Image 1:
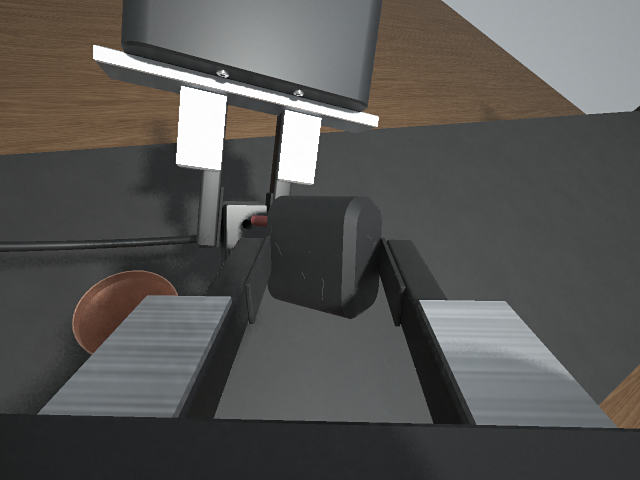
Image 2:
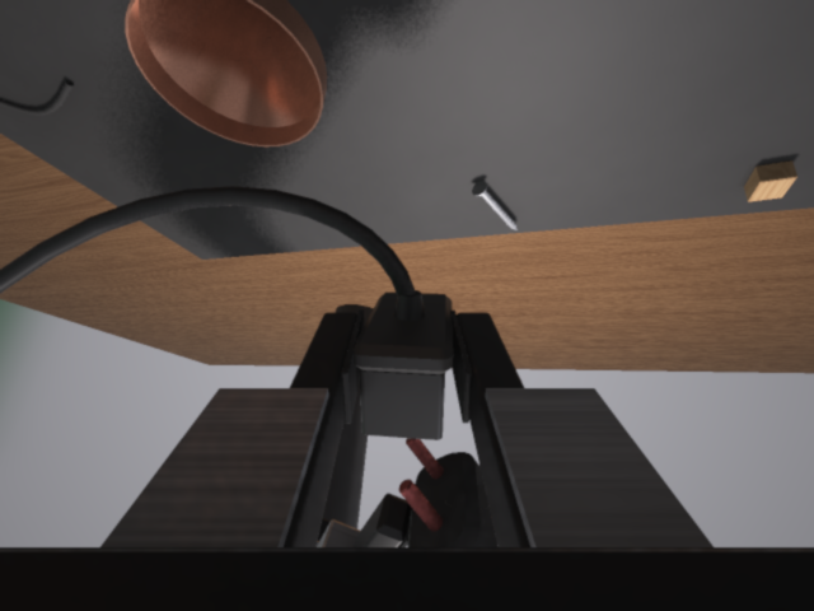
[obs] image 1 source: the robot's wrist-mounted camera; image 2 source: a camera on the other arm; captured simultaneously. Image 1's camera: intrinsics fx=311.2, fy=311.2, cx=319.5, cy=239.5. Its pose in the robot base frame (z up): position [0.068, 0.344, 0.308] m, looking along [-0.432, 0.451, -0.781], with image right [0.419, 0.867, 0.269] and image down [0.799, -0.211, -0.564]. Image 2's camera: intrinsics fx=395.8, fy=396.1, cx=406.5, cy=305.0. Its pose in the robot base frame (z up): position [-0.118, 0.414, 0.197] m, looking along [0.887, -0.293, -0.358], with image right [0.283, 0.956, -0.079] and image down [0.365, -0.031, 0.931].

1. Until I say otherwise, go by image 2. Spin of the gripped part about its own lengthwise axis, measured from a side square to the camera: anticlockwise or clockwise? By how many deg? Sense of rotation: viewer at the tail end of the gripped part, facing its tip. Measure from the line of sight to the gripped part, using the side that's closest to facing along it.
30° anticlockwise
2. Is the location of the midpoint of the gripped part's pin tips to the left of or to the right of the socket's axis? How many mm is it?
0.3 mm left
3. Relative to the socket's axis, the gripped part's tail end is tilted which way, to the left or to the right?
Right
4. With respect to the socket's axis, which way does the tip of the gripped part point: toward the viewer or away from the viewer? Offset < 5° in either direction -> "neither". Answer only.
neither
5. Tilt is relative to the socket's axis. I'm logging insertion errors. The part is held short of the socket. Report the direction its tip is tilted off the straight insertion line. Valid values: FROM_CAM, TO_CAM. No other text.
FROM_CAM
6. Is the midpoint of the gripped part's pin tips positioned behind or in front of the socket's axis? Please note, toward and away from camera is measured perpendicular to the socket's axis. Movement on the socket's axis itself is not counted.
In front
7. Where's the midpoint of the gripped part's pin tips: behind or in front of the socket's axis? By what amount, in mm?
3.2 mm in front
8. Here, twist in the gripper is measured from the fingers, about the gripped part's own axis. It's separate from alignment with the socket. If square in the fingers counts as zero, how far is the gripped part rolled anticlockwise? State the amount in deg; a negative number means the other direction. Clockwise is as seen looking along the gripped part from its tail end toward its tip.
-1
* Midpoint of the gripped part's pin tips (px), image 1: (254, 242)
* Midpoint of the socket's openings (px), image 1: (247, 244)
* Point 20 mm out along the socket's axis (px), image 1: (254, 250)
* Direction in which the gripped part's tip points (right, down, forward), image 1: [-0.82, -0.09, 0.56]
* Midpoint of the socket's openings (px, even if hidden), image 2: (409, 394)
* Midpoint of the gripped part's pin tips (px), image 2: (407, 459)
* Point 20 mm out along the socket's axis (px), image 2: (408, 452)
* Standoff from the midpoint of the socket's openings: 19.8 mm
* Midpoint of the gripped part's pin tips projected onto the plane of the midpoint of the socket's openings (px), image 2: (408, 400)
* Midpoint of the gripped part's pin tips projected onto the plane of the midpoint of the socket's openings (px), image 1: (247, 237)
